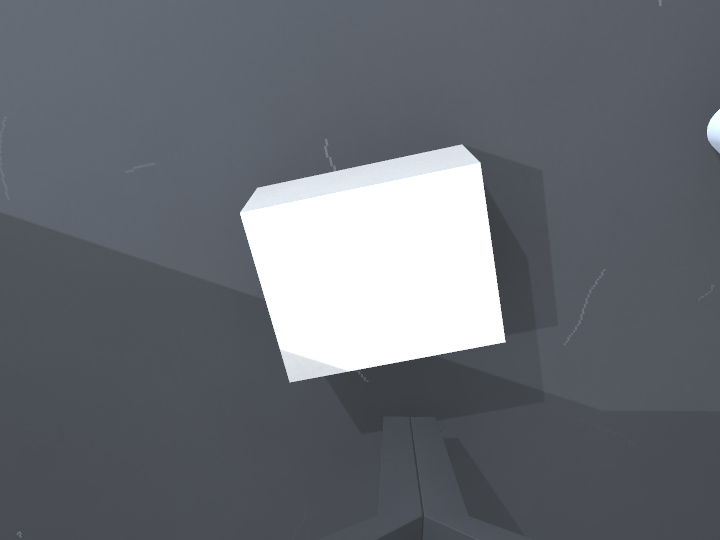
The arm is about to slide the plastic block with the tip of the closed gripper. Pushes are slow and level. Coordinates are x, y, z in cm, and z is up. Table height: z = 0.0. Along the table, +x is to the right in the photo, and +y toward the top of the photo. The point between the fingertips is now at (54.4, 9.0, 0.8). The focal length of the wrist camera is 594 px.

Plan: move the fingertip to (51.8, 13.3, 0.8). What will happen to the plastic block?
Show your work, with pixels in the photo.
The push goes from (408, 454) to (270, 259).
In the photo, it goes mostly up.
The center of mass is at (376, 262).
The push's line passes left of the center of mass.
Pushing up, left of the center of mass, turns it clockwise.
Answer: It slides, and turns clockwise by about 50° (seen from above).
